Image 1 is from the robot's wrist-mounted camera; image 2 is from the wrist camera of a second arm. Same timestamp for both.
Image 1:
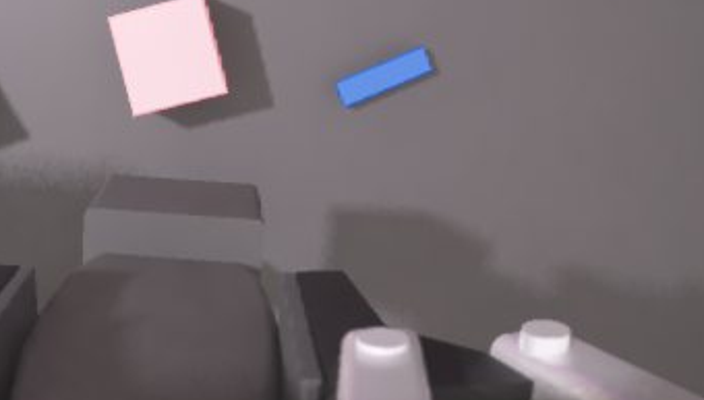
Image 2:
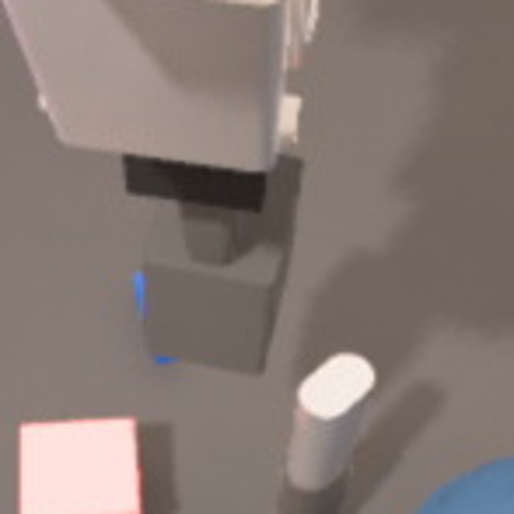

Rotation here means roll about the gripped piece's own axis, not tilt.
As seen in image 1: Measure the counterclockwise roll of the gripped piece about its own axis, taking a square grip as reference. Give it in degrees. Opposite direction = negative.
-4

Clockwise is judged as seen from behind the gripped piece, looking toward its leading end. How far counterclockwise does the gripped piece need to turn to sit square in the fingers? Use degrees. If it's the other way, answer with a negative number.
4

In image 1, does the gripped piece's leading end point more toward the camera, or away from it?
Away
